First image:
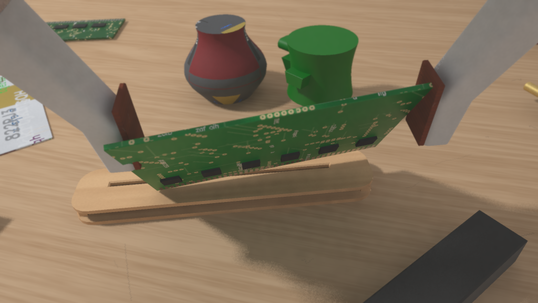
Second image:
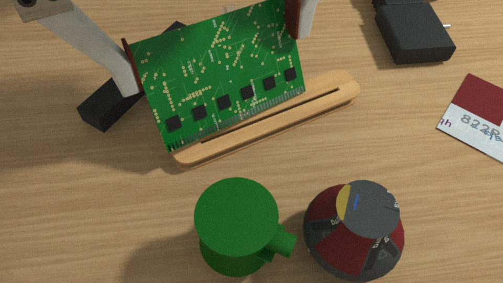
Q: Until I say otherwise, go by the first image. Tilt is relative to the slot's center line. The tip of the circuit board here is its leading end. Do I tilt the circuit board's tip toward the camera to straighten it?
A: Yes.

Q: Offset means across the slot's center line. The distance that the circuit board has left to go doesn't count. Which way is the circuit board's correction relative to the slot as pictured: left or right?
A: Left

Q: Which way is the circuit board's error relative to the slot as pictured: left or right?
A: Right

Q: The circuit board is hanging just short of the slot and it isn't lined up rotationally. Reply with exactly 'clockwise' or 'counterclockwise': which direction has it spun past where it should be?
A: counterclockwise

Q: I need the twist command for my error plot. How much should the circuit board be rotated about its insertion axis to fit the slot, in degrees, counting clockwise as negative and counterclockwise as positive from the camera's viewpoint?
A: -7°

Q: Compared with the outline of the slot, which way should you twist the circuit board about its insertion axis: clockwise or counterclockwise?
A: Twist it clockwise.

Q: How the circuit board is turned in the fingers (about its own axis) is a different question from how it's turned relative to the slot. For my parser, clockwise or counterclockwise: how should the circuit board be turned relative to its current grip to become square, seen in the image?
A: clockwise
